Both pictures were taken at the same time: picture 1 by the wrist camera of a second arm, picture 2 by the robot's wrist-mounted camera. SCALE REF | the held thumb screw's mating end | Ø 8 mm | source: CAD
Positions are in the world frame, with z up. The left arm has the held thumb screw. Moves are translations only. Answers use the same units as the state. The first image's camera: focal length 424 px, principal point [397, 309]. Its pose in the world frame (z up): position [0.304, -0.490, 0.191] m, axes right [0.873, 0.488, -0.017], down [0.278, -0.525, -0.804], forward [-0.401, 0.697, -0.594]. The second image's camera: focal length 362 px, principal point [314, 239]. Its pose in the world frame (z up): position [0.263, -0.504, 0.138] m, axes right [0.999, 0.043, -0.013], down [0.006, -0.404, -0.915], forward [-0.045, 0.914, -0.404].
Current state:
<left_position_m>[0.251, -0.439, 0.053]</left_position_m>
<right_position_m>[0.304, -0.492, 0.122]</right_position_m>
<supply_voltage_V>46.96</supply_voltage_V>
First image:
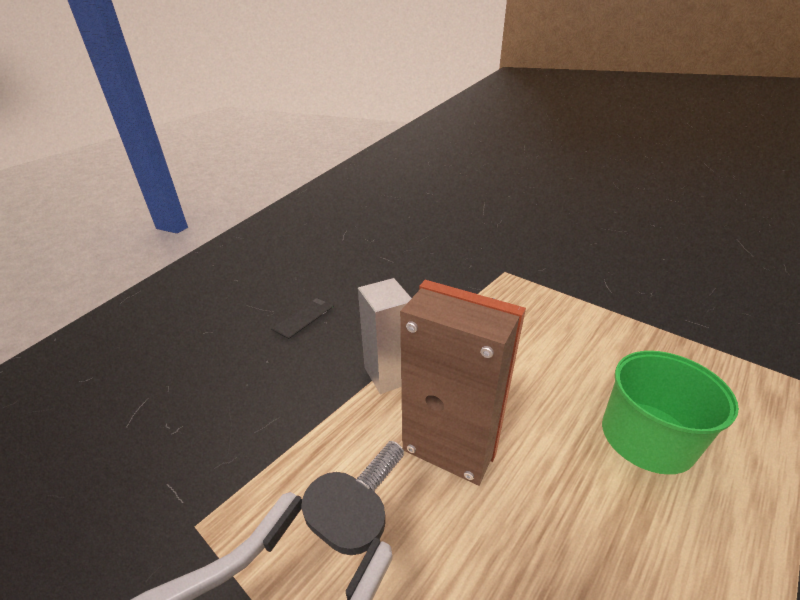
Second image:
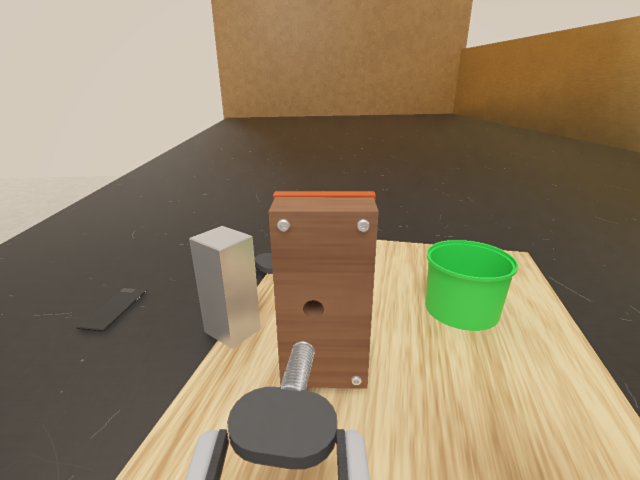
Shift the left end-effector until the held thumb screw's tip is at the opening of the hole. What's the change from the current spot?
[0.002, 0.030, -0.004]
